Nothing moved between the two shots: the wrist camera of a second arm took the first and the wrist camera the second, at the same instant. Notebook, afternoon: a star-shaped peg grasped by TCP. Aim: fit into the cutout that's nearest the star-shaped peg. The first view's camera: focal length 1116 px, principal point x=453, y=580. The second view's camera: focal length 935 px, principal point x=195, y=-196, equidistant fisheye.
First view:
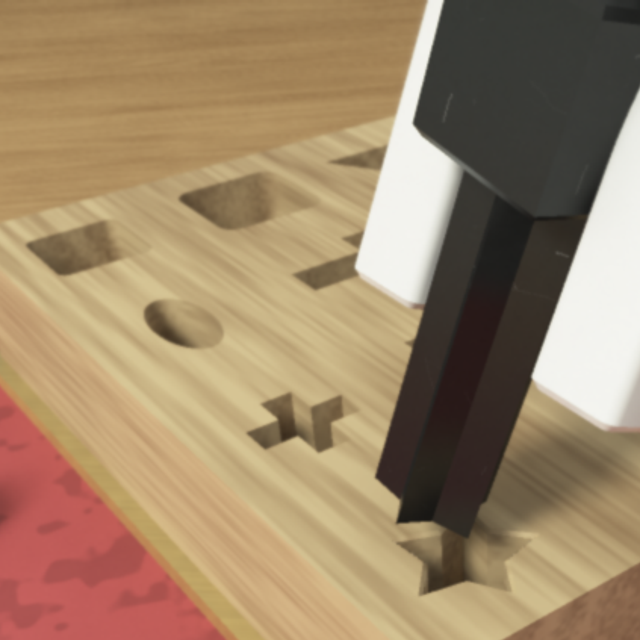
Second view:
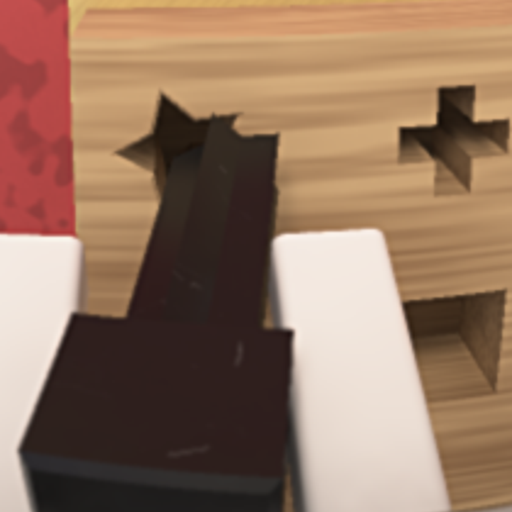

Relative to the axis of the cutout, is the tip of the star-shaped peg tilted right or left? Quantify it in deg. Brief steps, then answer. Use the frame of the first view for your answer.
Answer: Tip at x=431, y=500
50 mm back along its center line: x=552, y=140
If it were straight, that would be at x=418, y=125
The difference has a component of 134.5 px right
At about 9.31 px/mm, that's 134.5 / 9.31 = 14.4 mm
Its tail end leans asin(14.4 / 50) = 17° that way, so its tip points left
Answer: 17° left
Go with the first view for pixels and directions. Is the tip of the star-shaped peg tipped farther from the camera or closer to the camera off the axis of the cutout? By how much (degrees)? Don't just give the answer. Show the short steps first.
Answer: If it were straight, the star-shaped peg would be seen about 53° from end-on
It's seen about 55° from end-on
Its tail end leans 55 - 53 = 2° farther from the camera, so its tip points closer to the camera
Answer: 2° closer
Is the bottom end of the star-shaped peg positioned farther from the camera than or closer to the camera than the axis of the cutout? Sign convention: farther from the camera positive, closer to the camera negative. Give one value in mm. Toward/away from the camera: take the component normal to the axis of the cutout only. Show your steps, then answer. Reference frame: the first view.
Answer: The first view: tip at x=431, y=500, cutout at x=465, y=551
The second view: tip at x=231, y=160, cutout at x=183, y=154
Let g be the gap along the axis, d the offset away from the first view's camera, and s the offset to the right in the first view
s ≈ -4.5 mm
In the first view it looks 7.0 mm out along the axis: 0.77 g + 0.64 d + 0.01 s = 7.0
In the second view it looks 6.8 mm across the axis (right is positive): 0.79 d - 0.62 s = 6.8
Solving: g = 4.9 mm, d = 5.1 mm
Answer: 5.1
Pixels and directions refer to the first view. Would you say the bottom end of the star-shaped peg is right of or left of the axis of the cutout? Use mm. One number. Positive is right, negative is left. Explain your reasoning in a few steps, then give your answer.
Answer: Tip at x=431, y=500, cutout at x=465, y=551
Gap along the axis ≈ 4.8 mm
Pushed straight in, it lands at x=432, y=528
Its miss has a component of 32.6 px left
Scale that way ≈ 7.29 px/mm
Offset = 32.6 / 7.29 = 4.5 mm
Answer: -4.5
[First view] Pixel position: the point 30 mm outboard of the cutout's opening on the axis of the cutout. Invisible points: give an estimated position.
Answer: x=463, y=355
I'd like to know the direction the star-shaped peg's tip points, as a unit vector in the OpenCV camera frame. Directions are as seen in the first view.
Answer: [-0.28, 0.74, 0.62]
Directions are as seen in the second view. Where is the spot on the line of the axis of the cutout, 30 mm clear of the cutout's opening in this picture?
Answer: x=186, y=231
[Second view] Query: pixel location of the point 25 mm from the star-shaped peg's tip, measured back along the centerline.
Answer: x=210, y=268
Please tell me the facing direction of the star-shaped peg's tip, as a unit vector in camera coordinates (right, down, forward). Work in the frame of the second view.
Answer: [0.13, -0.18, 0.97]
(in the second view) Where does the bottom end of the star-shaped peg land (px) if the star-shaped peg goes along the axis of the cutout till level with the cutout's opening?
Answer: x=229, y=150
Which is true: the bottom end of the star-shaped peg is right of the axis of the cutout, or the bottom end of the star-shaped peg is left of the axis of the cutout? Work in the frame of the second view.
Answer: Right
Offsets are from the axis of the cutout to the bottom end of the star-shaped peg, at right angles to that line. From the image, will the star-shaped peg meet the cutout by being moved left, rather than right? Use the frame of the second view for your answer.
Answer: Yes
